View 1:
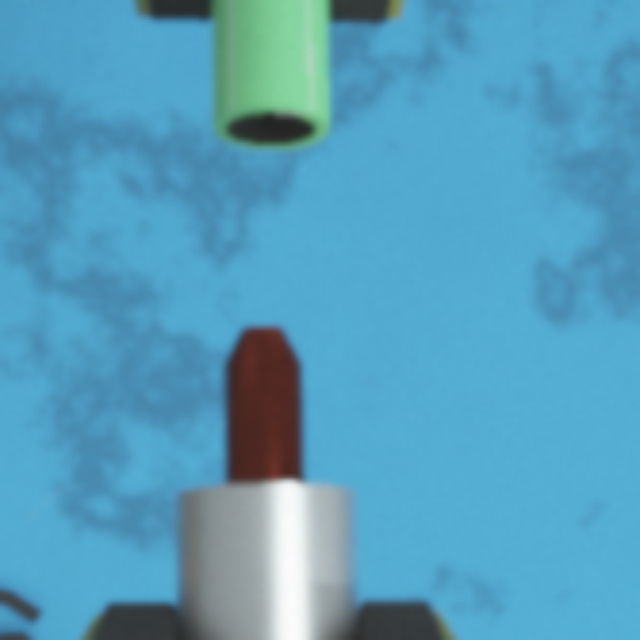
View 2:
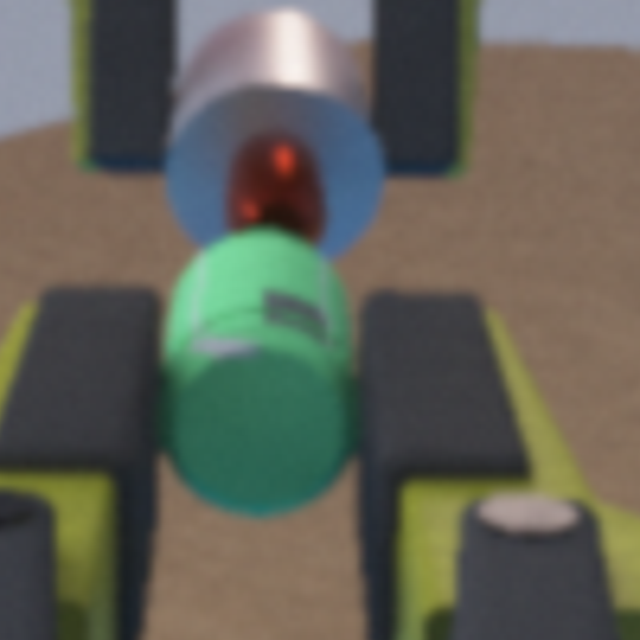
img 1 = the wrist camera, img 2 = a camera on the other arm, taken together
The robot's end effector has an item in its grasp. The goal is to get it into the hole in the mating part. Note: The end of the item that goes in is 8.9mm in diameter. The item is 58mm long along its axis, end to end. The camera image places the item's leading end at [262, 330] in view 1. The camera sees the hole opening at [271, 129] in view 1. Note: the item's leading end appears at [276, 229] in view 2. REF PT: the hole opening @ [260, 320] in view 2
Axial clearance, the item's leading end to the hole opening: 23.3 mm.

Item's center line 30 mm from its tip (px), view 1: [267, 599]
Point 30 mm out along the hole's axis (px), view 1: [273, 390]
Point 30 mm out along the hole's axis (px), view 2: [262, 220]
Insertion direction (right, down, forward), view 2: [0.00, 0.23, -0.97]
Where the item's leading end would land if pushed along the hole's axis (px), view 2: [277, 307]
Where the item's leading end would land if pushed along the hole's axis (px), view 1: [260, 126]

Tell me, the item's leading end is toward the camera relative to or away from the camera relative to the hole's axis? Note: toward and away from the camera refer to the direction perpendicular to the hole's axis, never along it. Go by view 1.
Toward

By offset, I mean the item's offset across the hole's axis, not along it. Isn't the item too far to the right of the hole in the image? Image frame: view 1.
No
